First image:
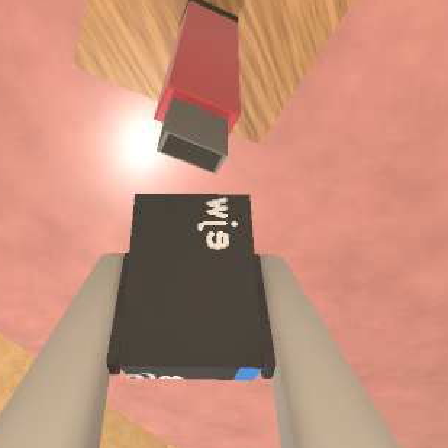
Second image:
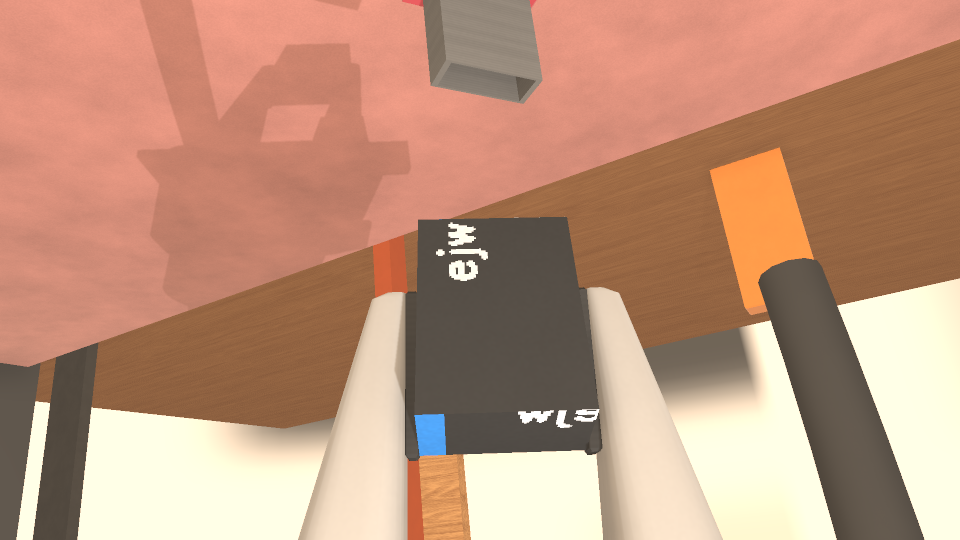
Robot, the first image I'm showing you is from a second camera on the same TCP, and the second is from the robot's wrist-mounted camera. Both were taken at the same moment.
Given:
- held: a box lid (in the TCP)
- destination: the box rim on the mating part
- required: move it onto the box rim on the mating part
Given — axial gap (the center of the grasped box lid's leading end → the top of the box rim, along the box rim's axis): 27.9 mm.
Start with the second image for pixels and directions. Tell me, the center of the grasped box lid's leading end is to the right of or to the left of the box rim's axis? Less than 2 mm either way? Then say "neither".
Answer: left

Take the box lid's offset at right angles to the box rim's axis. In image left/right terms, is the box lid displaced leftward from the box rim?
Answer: Yes

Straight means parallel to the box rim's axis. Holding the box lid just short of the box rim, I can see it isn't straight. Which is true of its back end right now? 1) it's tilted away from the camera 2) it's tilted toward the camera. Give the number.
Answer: 2

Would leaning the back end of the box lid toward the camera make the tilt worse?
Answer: Yes

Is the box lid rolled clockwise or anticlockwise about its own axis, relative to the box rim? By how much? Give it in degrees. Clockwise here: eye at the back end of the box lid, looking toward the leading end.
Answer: 23 degrees anticlockwise

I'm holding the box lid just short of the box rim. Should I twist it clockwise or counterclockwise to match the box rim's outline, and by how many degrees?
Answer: Clockwise, 23 degrees.

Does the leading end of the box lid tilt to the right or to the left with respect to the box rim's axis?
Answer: right

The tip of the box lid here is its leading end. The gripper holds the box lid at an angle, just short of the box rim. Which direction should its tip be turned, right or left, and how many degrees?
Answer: Left, 2 degrees

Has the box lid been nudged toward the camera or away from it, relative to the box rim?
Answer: Away from it

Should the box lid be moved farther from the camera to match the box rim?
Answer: No

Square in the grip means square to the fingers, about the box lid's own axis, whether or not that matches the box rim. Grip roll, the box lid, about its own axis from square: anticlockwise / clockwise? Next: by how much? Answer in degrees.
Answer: 0 degrees
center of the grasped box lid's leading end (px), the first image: (192, 208)
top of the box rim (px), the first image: (191, 153)
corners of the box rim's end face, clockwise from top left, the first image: (165, 130), (227, 155), (216, 174), (156, 151)
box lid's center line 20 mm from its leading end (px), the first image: (191, 298)
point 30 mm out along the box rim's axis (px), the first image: (181, 230)
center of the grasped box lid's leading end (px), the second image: (491, 242)
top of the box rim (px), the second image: (487, 83)
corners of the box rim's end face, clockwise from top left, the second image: (446, 59), (542, 80), (523, 103), (430, 85)
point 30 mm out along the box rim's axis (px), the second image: (507, 241)
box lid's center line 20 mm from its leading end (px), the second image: (499, 346)
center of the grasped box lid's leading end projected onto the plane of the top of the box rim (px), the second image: (474, 100)
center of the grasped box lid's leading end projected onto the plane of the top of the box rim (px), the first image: (199, 139)

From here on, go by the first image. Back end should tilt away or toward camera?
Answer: toward

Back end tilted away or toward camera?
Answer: away
